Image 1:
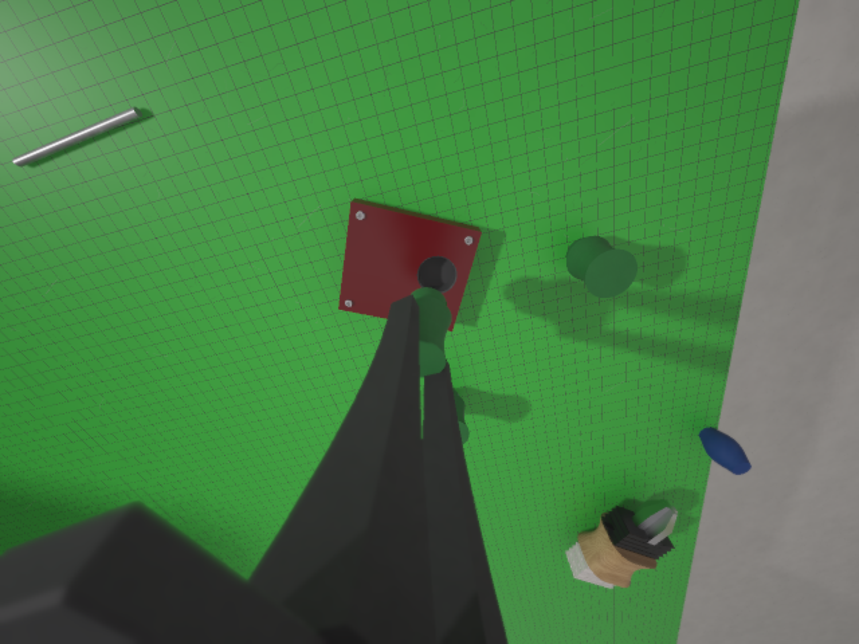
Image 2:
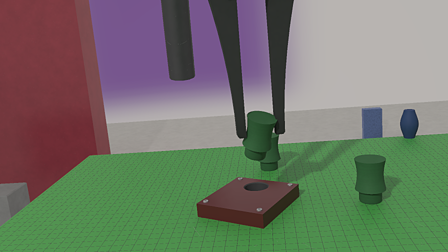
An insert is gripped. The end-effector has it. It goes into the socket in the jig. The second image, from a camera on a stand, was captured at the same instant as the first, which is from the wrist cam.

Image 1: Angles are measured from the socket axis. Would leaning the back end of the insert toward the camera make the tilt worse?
No
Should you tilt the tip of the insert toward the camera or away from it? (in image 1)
away
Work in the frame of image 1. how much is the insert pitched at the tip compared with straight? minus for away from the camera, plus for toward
+16°
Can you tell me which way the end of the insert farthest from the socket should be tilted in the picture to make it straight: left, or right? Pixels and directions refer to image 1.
Right
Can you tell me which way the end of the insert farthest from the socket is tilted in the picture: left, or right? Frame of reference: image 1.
Left
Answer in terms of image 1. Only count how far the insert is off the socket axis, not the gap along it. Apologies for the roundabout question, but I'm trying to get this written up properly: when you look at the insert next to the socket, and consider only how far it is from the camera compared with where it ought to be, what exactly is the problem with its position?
It's too far from the camera
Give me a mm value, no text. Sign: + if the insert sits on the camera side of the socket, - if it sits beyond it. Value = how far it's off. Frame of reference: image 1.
-2
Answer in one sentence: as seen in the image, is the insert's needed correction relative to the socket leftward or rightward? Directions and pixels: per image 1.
Its needed correction is rightward.
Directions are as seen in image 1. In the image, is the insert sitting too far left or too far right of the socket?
Left
